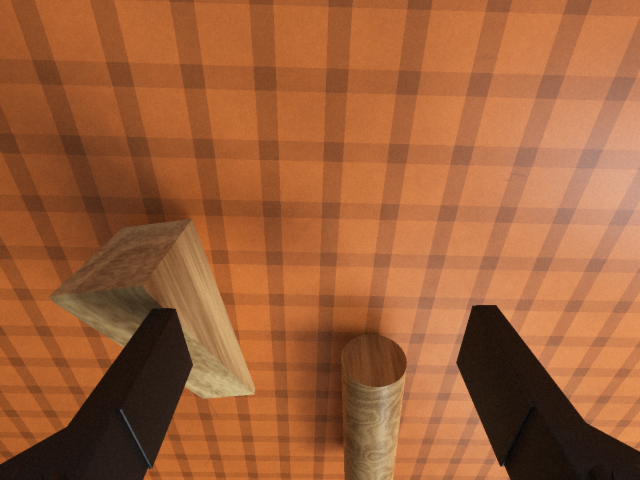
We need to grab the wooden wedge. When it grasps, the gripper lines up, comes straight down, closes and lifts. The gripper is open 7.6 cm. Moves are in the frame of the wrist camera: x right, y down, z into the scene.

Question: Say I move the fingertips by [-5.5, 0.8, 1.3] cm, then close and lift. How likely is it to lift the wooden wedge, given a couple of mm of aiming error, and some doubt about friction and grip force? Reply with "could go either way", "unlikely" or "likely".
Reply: could go either way

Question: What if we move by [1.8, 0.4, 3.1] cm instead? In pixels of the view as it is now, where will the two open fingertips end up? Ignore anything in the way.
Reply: [268, 323] and [476, 321]

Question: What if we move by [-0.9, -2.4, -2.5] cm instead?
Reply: [88, 252] and [473, 248]
